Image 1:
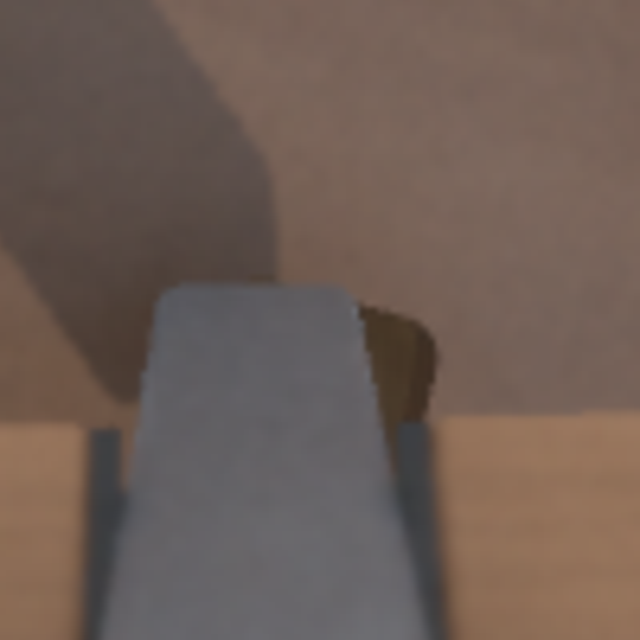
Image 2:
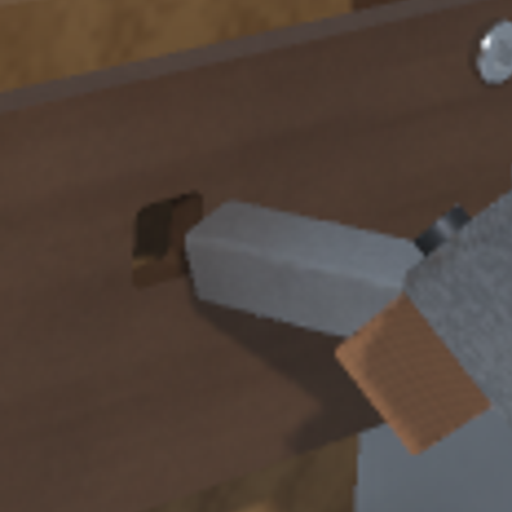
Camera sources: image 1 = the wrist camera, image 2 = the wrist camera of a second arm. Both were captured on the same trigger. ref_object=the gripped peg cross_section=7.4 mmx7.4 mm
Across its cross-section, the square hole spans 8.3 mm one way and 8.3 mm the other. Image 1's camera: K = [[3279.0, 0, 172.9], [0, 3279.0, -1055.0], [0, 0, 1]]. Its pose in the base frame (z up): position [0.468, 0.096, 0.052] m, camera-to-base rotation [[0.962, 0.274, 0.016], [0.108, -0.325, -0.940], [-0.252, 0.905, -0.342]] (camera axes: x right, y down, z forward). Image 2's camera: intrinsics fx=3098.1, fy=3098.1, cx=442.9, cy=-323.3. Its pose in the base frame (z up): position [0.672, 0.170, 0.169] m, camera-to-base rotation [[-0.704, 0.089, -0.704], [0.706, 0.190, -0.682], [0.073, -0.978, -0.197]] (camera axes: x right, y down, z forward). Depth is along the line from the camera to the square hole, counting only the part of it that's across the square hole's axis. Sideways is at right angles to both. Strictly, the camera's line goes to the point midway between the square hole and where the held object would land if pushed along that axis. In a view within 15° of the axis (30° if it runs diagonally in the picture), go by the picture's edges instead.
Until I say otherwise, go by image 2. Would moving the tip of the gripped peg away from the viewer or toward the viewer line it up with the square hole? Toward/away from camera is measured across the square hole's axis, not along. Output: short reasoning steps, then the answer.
Tip at [213, 249], square hole at [167, 240]
Gap along the axis ≈ 3.4 mm
Pushed straight in, it lands at [189, 237]
Its miss has a component of 18.9 px away from the viewer
Scale that way ≈ 7.36 px/mm
Offset = 18.9 / 7.36 = 2.6 mm
=> Toward
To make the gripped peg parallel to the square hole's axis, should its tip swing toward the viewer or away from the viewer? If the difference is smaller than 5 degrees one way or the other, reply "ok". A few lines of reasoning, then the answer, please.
If it were straight, the gripped peg would be seen about 47° from end-on
It's seen about 49° from end-on
Its tail end leans 49 - 47 = 2° away from the viewer, so its tip points toward the viewer
=> ok
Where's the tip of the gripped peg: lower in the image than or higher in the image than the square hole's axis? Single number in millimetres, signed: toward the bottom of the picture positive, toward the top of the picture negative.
-1.1
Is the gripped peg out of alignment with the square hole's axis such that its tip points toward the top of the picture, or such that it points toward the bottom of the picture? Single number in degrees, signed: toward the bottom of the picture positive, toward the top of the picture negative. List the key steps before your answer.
Tip at [213, 249]
20 mm back along its center line: [376, 288]
If it were straight, that would be at [360, 319]
The difference has a component of 35.1 px toward the top of the picture
At about 11.36 px/mm, that's 35.1 / 11.36 = 3.1 mm
Its tail end leans asin(3.1 / 20) = 9° that way, so its tip points toward the bottom of the picture
=> 9
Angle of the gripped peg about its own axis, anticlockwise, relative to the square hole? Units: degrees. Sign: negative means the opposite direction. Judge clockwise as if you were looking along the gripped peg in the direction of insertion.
16
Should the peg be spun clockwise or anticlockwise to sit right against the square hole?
clockwise
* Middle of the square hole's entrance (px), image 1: [314, 414]
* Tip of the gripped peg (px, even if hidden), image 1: [258, 391]
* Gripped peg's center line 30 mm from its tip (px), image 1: [263, 595]
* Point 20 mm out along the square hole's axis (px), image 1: [407, 474]
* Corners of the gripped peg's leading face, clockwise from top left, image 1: [167, 297], [344, 294], [350, 486], [170, 489]
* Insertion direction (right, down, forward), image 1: [-0.11, 0.32, 0.94]
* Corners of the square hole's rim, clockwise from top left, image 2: [135, 207], [203, 189], [198, 271], [131, 291]
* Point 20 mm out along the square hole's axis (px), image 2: [311, 310]
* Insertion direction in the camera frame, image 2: [-0.71, -0.19, 0.68]
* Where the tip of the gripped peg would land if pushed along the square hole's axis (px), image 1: [246, 383]
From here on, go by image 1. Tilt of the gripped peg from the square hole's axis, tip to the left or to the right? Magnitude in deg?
Right, 7 degrees
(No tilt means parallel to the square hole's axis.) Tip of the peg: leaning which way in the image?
Right
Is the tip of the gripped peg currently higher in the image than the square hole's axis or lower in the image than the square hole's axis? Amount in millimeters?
Higher, 1.1 mm
